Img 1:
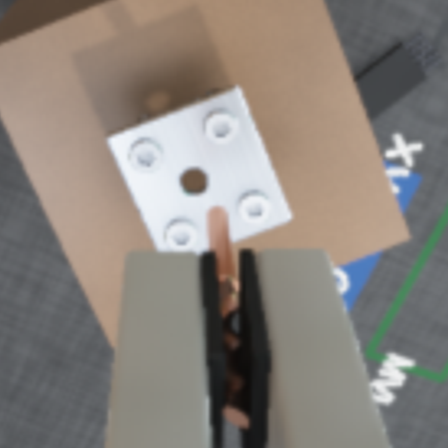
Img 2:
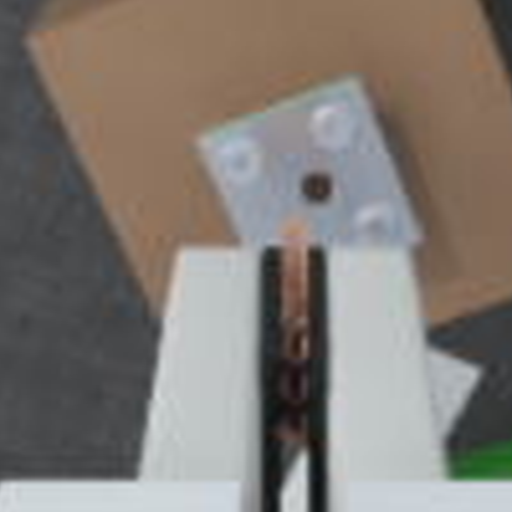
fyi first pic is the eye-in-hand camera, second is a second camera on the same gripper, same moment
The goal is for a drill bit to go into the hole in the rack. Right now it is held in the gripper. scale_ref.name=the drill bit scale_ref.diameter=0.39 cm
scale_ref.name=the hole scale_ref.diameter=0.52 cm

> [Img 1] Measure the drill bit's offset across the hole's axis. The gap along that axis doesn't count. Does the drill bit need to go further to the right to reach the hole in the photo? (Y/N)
N
